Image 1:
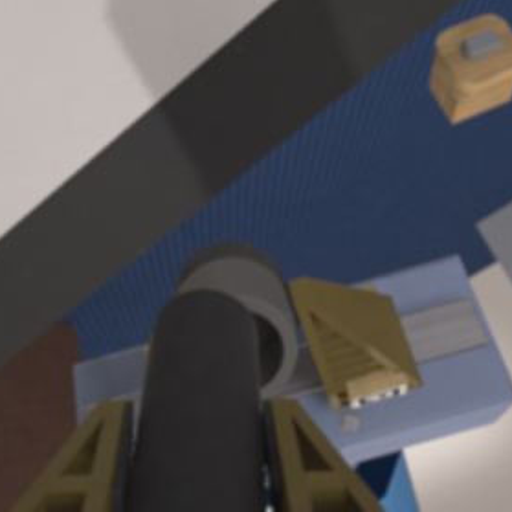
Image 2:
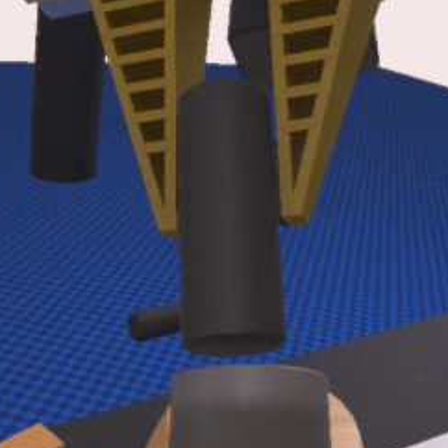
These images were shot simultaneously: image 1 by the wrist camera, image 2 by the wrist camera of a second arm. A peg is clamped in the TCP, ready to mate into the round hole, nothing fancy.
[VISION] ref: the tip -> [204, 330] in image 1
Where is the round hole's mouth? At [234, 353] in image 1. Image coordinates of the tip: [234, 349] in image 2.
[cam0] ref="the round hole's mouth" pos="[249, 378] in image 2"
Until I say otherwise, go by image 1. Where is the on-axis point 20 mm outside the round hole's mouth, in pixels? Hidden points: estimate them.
[240, 428]
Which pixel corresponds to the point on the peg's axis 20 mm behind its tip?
[200, 414]
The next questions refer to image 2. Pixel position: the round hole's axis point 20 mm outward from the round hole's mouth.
[249, 257]
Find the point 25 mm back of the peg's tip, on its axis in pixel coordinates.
[228, 215]
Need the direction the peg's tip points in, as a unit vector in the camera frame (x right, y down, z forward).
[0.05, 0.90, -0.42]
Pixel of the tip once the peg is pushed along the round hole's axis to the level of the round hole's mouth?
[234, 389]
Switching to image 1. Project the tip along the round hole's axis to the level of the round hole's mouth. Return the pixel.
[204, 309]
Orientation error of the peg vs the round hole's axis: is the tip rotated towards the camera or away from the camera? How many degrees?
3.5 degrees towards
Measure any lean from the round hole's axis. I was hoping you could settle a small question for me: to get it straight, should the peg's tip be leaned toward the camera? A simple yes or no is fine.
No
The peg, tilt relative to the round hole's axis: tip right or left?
right
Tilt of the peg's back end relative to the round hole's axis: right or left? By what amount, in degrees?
2.3 degrees left
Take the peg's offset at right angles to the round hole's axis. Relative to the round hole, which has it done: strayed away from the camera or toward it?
toward
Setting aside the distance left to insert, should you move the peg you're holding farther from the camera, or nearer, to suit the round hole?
Farther
